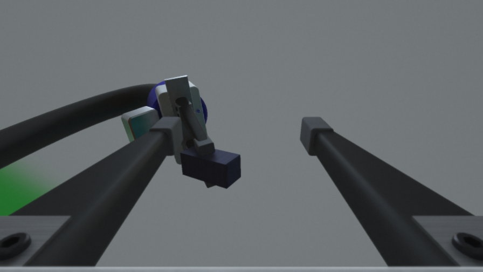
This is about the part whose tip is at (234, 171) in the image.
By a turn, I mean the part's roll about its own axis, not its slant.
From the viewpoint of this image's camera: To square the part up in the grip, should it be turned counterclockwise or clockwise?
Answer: Counterclockwise
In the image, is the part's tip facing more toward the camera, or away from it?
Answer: Toward
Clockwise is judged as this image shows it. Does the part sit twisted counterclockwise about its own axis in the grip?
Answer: No
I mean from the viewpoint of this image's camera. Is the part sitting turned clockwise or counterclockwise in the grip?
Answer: Clockwise
